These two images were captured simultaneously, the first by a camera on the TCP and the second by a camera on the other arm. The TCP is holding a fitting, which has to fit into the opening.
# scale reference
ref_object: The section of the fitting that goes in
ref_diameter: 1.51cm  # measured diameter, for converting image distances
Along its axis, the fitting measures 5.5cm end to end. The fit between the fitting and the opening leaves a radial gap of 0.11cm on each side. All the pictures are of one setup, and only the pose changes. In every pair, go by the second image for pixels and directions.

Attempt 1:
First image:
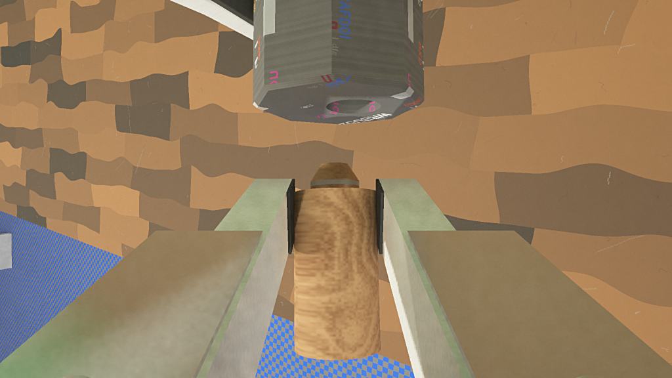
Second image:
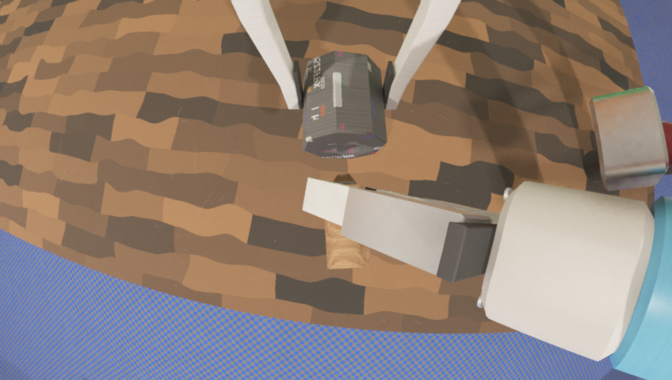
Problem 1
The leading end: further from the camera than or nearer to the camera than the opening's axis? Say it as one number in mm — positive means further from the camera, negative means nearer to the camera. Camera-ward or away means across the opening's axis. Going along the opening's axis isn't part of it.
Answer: -4
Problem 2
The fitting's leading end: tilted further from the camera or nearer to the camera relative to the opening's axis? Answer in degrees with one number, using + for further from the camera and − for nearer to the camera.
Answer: +1

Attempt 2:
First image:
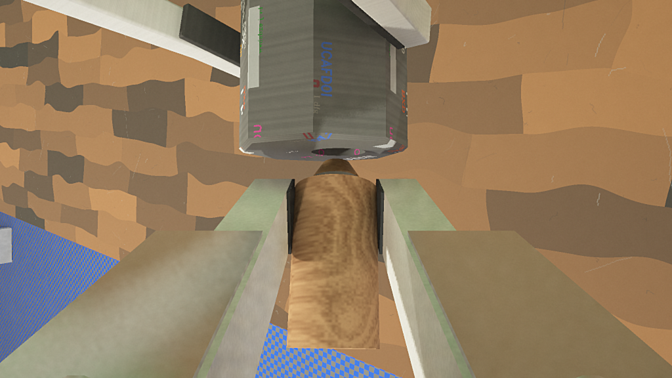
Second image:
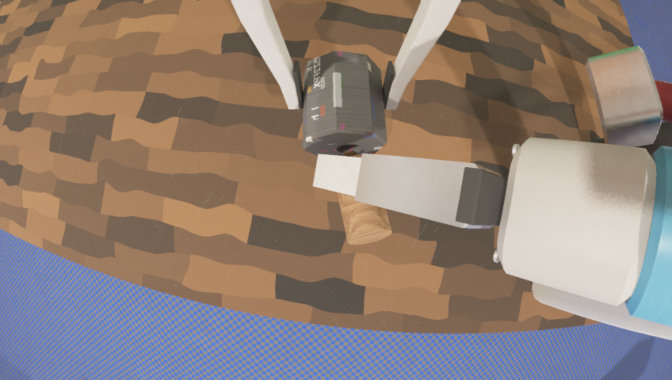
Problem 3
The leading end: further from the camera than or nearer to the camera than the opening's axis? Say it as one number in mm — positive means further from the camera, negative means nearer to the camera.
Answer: 0
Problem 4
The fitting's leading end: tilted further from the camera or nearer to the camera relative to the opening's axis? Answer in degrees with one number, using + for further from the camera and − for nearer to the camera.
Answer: +14

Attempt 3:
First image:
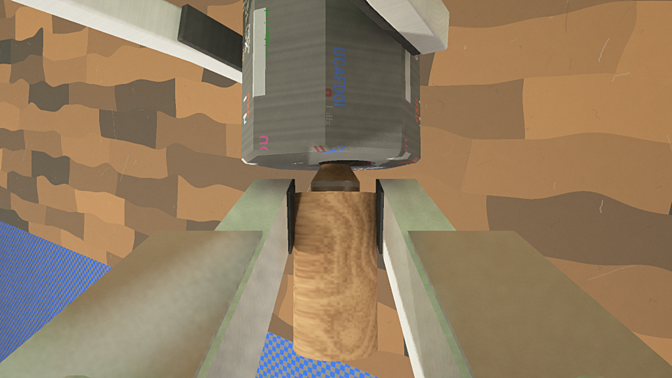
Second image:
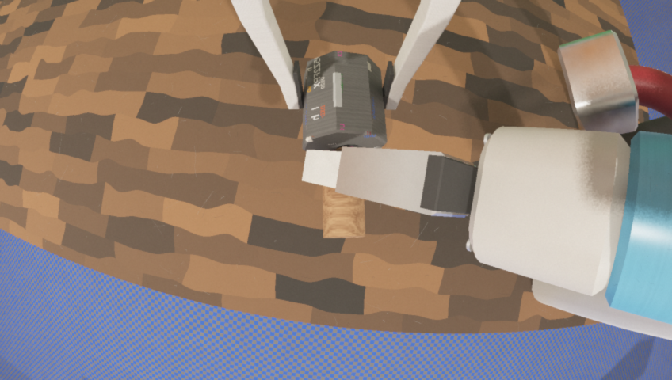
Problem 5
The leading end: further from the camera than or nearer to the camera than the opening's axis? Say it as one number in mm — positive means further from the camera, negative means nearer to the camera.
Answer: +1
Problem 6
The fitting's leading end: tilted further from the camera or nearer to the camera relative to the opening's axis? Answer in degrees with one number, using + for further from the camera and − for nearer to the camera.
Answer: 0

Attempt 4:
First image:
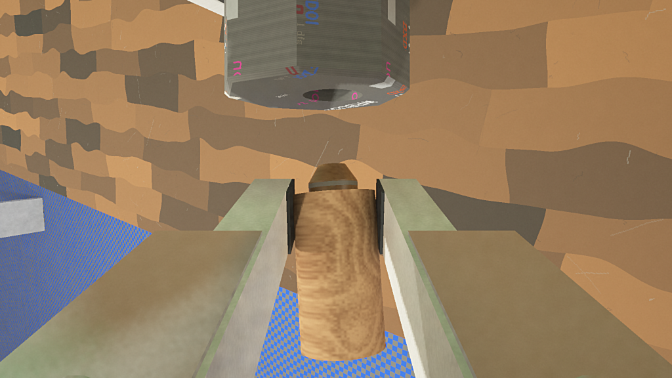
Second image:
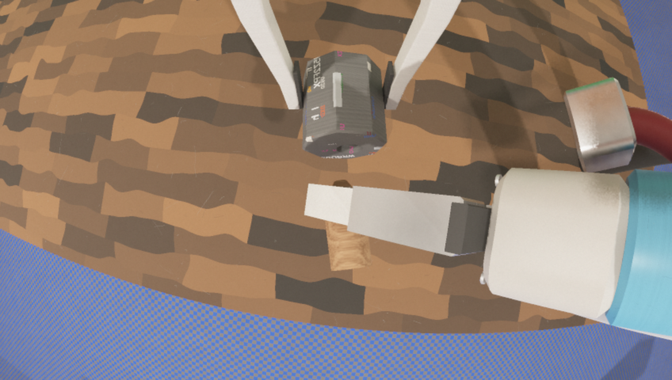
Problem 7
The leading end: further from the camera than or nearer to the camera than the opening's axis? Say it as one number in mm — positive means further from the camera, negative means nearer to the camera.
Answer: +6
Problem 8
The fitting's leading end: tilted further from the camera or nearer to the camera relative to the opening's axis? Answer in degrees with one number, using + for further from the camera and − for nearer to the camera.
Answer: +1
